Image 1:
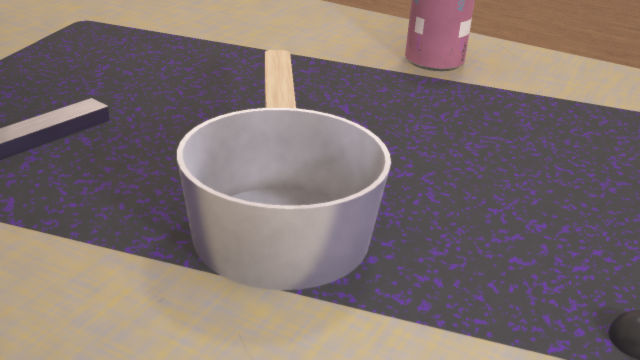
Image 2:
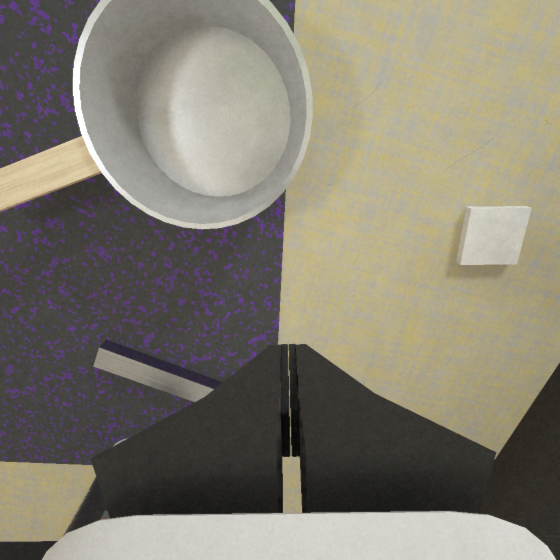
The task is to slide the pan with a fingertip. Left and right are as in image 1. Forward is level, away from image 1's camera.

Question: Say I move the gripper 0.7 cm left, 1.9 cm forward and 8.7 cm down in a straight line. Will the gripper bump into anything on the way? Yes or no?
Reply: No
